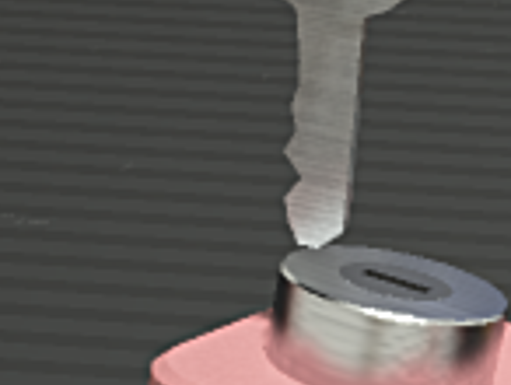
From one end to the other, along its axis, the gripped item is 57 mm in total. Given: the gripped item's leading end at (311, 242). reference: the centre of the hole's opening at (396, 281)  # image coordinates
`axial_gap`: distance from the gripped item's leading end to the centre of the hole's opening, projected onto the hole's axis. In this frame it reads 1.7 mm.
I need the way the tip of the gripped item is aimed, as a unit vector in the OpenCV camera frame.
[-0.11, 0.91, 0.40]
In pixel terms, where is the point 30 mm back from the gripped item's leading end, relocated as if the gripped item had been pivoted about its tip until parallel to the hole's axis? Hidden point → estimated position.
(352, 18)
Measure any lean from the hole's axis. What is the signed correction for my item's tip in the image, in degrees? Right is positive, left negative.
-5°
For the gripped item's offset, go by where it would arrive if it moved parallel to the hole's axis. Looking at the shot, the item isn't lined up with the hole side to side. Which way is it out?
Left
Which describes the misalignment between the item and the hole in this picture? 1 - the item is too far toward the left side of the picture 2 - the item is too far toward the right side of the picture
1
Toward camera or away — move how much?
4.8 mm toward the camera.
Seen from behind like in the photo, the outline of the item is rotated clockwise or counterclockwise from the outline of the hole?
counterclockwise
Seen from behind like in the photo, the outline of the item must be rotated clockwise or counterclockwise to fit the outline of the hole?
clockwise
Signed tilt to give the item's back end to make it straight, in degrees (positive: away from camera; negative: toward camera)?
+10°
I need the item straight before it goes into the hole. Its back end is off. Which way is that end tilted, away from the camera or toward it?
Toward the camera.
